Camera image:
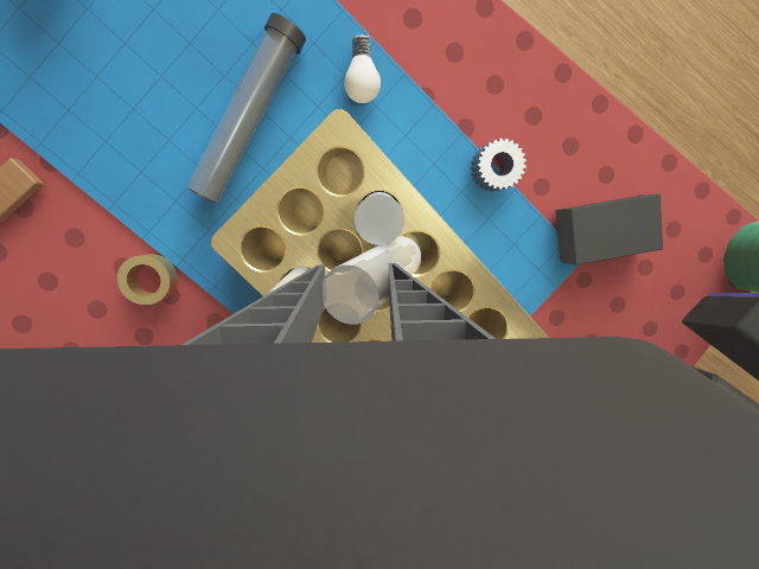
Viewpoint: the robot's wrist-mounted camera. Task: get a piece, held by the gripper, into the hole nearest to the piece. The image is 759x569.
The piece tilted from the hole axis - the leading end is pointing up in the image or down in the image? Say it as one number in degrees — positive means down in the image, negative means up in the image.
-1
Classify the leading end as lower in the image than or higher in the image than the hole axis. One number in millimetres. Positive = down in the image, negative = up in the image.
0
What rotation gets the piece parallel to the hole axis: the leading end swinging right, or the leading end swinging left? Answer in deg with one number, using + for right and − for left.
-17
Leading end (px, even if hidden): (401, 256)
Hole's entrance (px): (416, 253)
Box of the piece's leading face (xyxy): [384, 238, 419, 274]
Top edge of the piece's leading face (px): (401, 238)
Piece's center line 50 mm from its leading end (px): (376, 275)
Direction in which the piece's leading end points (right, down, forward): [0.29, -0.24, 0.93]
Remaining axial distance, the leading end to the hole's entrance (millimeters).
Can't tell exactly from nearly end-on: probably 0 to 14 mm. A look from the side would settle it.
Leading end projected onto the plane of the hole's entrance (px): (400, 254)
